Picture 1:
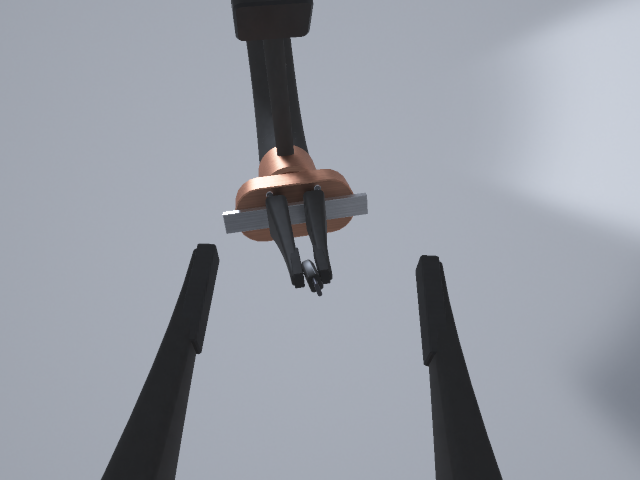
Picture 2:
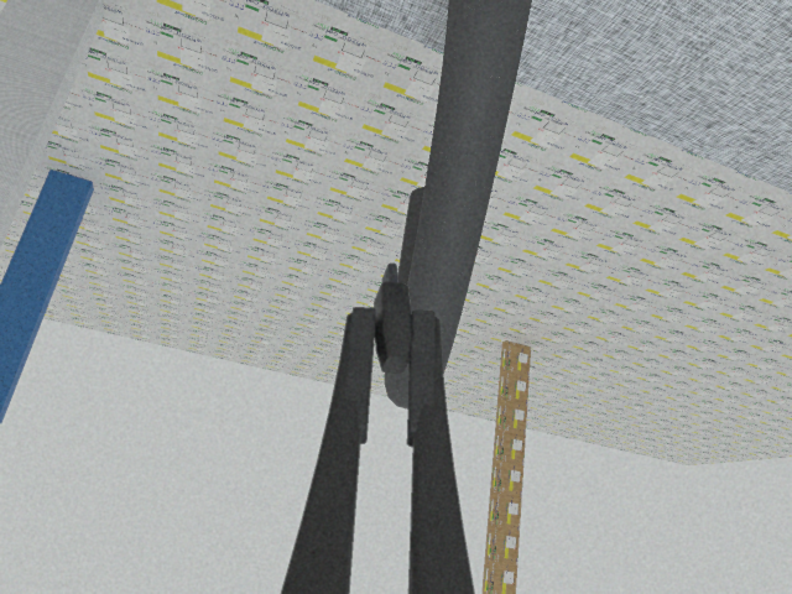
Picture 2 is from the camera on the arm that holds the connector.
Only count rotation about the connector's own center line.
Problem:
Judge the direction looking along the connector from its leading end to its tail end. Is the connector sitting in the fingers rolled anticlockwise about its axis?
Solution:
yes
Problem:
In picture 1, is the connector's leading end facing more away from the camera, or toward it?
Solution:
toward
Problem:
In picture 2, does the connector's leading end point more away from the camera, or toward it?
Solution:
away
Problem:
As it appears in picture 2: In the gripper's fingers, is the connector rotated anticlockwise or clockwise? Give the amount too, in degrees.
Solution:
clockwise, 13°
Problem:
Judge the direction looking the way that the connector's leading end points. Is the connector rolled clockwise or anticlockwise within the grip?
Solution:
clockwise
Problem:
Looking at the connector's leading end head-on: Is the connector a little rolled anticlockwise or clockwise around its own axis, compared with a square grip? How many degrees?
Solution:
anticlockwise, 13°
